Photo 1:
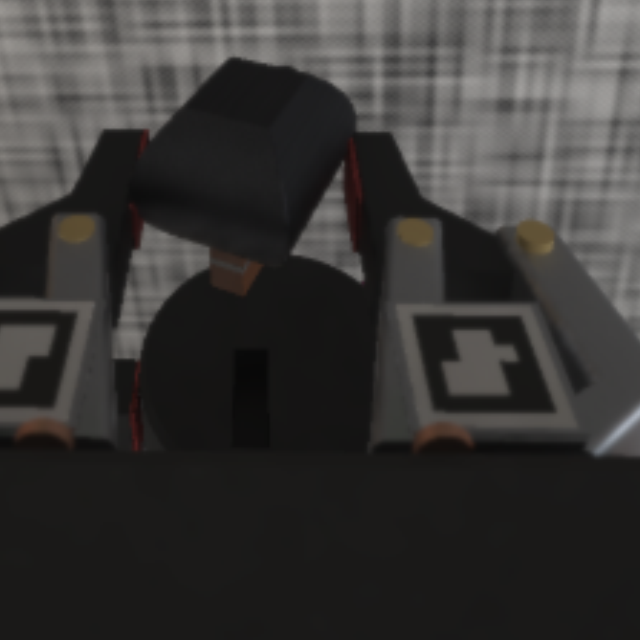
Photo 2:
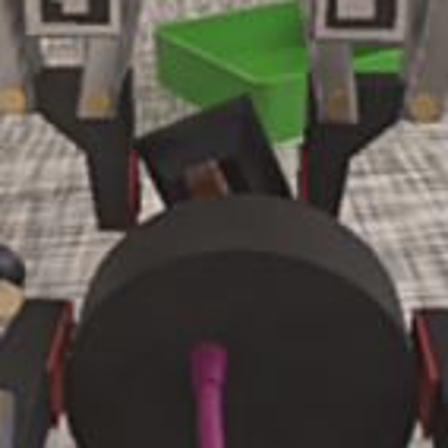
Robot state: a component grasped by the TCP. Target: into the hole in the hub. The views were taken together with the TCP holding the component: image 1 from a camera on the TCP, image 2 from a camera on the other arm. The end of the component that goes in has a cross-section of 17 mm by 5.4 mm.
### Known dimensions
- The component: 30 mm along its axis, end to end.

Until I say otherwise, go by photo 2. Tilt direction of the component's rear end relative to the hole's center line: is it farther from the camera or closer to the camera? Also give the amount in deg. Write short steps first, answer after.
Tip at (218, 220)
30 mm back along its center line: (221, 162)
If it were straight, that would be at (223, 148)
The difference has a component of 14.4 px farther from the camera
At about 4.4 px/mm, that's 14.4 / 4.4 = 3.3 mm
Its rear end leans asin(3.3 / 30) = 6° that way, so its tip points closer to the camera
Answer: farther, 6°
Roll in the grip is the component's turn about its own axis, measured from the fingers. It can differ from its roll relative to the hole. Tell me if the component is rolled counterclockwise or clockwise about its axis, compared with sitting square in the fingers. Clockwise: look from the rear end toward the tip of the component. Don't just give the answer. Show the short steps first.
Across its tip, its midline runs from (205, 226) to (231, 215)
Square in the fingers, that would run from (204, 220) to (233, 221)
So it's rolled about 24° clockwise
Answer: clockwise
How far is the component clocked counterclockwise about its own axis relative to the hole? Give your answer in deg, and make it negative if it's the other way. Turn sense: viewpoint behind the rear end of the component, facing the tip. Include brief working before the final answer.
Across its tip, its midline runs from (205, 226) to (231, 215)
Matched to the hole, that would run from (204, 220) to (233, 221)
So it's rolled about 24° clockwise
Answer: -24
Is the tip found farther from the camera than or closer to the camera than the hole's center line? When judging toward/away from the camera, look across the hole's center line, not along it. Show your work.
Photo 2: tip at (218, 220), hole at (213, 288)
Photo 1: tip at (250, 255), hole at (250, 396)
Let g be the gap along the axis, d the offset away from photo 2's camera, and s the offset to the right in photo 2
s ≈ 0.1 mm
In photo 2 it looks 11.7 mm out along the axis: 0.56 g - 0.83 d = 11.7
In photo 1 it looks 19.5 mm out along the axis: 0.55 g + 0.84 d + 0.05 s = 19.5
Solving: g = 28.1 mm, d = 4.8 mm
Answer: farther
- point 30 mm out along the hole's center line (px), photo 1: (251, 273)
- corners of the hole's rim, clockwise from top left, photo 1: (234, 349), (268, 349), (269, 448), (231, 448)
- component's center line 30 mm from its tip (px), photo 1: (249, 91)
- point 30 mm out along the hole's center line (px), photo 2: (220, 191)
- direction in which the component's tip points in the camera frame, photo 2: [-0.01, 0.31, -0.95]
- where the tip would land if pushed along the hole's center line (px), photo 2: (212, 315)
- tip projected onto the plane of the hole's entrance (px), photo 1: (249, 369)
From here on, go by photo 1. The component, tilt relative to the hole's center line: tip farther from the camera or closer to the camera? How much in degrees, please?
closer, 6°
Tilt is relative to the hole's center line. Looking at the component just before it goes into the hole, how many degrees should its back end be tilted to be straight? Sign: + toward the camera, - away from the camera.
+6°
